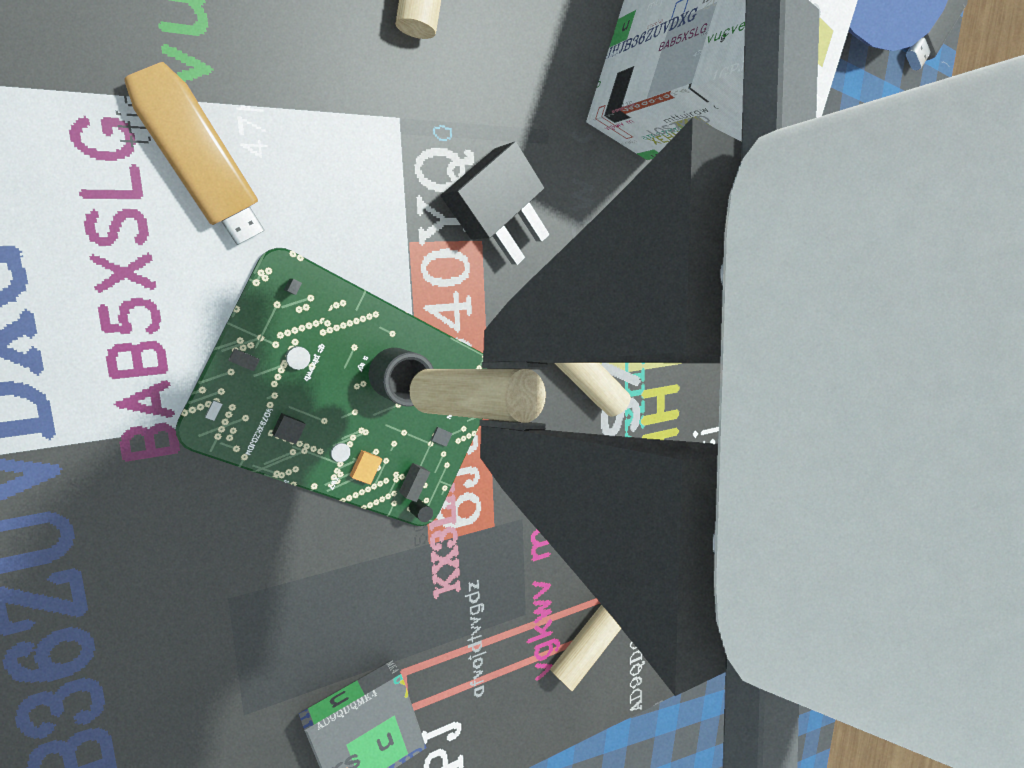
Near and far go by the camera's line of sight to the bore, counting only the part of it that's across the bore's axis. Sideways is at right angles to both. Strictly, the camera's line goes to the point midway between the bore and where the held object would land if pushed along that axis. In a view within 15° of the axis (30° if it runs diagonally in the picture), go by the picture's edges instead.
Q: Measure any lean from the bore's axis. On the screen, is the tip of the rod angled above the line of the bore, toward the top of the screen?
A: No

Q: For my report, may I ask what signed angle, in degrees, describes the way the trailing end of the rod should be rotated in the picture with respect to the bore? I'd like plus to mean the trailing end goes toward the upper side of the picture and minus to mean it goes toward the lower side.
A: -11°

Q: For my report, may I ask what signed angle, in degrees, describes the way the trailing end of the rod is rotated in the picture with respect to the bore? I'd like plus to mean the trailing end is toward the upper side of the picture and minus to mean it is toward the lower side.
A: +11°

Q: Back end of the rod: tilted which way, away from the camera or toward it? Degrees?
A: Away from the camera, 6°

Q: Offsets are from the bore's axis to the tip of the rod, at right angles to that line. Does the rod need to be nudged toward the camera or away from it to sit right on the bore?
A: Away from it

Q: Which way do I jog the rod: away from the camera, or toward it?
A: away

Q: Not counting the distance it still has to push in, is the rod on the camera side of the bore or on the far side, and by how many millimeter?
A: On the camera side, 3.1 mm.
